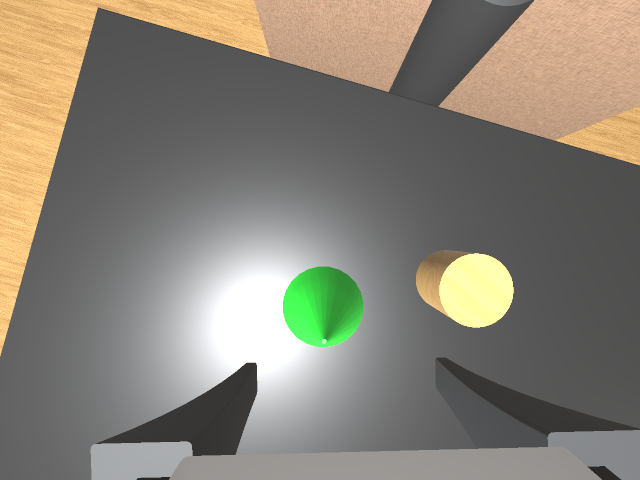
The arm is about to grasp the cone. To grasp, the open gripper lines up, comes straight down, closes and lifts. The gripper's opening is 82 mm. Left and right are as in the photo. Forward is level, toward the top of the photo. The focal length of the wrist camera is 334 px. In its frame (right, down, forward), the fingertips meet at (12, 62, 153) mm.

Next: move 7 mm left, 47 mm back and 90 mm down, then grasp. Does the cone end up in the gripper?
No.

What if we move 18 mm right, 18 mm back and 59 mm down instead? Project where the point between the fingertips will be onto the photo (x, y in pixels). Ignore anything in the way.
(368, 364)

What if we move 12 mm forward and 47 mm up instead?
(357, 399)

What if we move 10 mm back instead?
(346, 396)

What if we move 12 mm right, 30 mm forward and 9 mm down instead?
(369, 305)

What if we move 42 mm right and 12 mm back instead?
(437, 401)

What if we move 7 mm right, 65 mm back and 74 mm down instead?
(347, 424)

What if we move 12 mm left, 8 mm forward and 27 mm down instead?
(320, 339)

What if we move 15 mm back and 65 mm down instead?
(338, 355)
